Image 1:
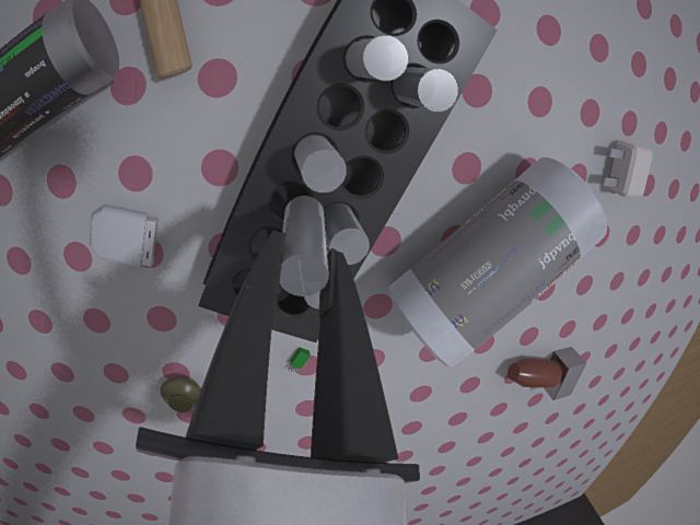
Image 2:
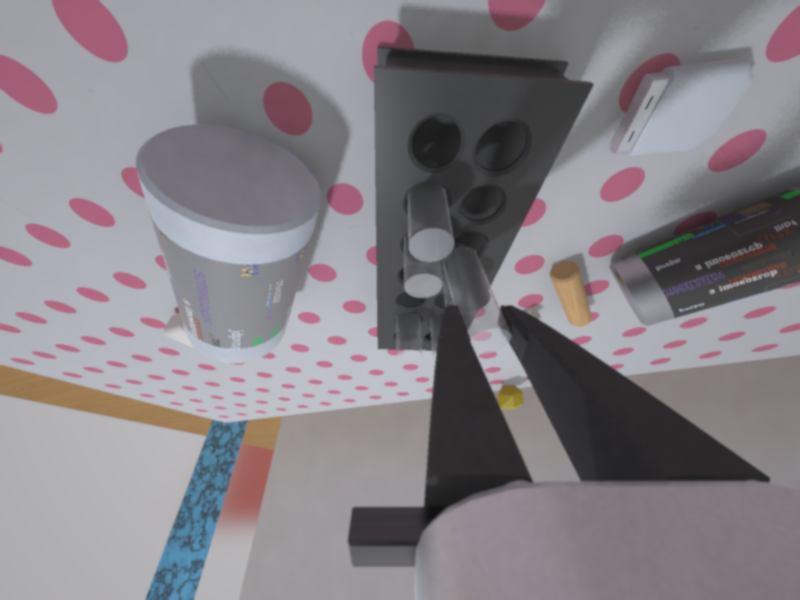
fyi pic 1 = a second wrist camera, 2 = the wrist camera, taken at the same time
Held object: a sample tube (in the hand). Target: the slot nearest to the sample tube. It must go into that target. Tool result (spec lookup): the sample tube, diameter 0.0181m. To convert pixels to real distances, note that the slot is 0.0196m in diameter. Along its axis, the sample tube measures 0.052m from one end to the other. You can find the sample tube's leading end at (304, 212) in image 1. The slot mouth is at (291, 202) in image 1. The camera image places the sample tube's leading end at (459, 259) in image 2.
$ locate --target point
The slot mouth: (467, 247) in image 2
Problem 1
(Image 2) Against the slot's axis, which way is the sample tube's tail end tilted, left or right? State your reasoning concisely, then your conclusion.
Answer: Leading end at (459, 259)
50 mm back along its center line: (486, 337)
If it were straight, that would be at (474, 344)
The difference has a component of 13.5 px right
At about 2.5 px/mm, that's 13.5 / 2.5 = 5.4 mm
Its tail end leans asin(5.4 / 50) = 6° that way, so its leading end points left
=> Right

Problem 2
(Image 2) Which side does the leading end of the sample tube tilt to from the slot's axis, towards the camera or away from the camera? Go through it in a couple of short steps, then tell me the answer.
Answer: If it were straight, the sample tube would be seen about 47° from end-on
It's seen about 42° from end-on
Its tail end leans 47 - 42 = 5° towards the camera, so its leading end points away from the camera
=> Away

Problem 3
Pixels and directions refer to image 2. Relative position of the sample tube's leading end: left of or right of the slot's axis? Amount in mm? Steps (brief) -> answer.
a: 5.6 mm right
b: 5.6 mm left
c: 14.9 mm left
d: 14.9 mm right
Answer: Leading end at (459, 259), slot at (467, 247)
Gap along the axis ≈ 8.9 mm
Pushed straight in, it lands at (457, 247)
Its miss has a component of 10.5 px left
Scale that way ≈ 1.89 px/mm
Offset = 10.5 / 1.89 = 5.6 mm
=> b
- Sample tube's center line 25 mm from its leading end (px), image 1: (303, 238)
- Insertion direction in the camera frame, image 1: [-0.21, -0.47, 0.86]
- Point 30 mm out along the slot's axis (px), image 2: (476, 290)
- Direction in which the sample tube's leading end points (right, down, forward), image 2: [-0.08, -0.73, 0.68]
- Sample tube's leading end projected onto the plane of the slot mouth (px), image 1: (302, 206)
